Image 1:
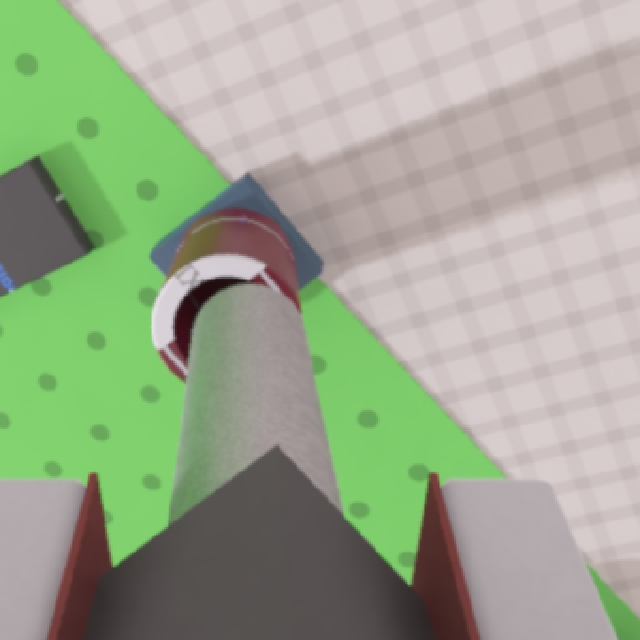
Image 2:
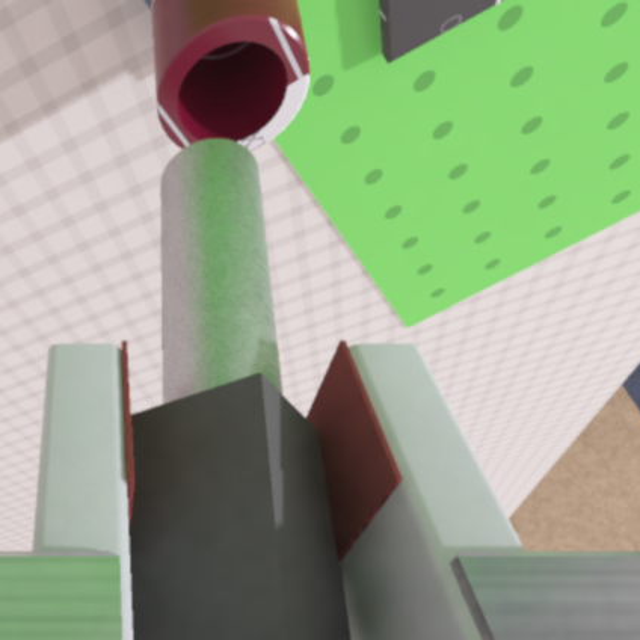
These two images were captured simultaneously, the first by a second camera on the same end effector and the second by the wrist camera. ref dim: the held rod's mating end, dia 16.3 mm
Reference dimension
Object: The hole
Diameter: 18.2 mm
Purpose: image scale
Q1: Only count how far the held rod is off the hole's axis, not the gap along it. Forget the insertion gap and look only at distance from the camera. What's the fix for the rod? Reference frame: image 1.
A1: Move it away from the camera.
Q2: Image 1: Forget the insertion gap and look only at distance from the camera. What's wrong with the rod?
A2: Too close to the camera.
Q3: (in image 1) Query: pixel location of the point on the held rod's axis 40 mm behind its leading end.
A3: (256, 531)
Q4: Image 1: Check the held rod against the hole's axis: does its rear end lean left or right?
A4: Right
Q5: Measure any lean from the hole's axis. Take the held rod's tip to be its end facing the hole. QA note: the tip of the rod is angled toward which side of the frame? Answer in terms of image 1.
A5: Left
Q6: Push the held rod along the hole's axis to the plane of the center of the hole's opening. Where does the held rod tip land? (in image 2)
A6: (203, 123)
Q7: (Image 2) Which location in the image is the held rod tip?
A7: (208, 175)
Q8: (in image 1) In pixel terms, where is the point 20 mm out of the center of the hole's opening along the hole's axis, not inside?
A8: (220, 387)
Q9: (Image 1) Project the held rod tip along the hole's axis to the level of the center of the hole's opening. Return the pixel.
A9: (250, 300)
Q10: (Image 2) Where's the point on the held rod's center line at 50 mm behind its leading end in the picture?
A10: (224, 445)
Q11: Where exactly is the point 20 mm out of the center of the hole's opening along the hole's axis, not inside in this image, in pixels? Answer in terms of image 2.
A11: (242, 188)
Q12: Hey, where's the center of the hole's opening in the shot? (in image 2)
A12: (231, 97)
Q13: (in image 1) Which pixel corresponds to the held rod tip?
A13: (248, 331)
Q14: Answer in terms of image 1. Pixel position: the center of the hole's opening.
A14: (227, 328)
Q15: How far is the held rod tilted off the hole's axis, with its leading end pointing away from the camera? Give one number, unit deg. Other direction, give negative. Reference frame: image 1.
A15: -2.4
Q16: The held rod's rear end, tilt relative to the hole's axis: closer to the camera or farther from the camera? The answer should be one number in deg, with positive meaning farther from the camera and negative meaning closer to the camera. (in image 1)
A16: 2.4
